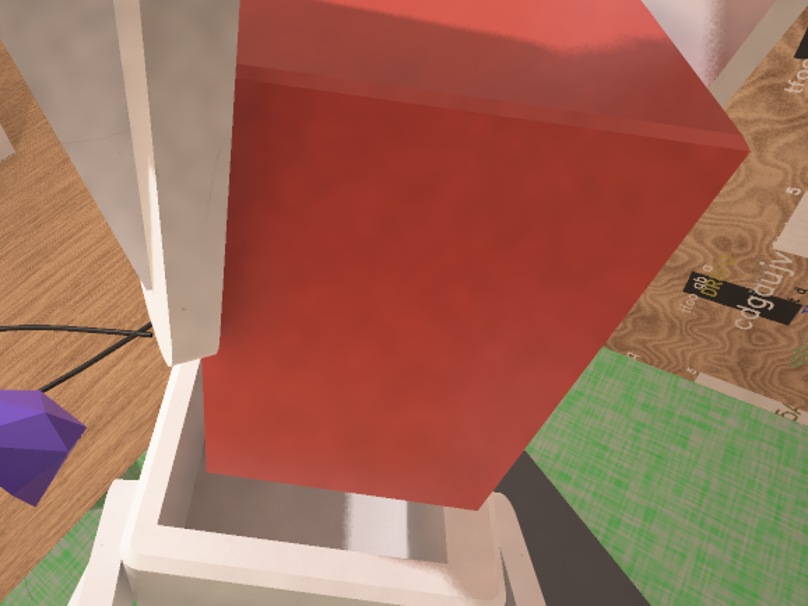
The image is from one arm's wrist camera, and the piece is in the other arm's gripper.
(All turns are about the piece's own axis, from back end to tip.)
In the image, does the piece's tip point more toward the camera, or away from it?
away
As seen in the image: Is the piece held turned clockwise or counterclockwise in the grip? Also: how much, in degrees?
clockwise, 29 degrees
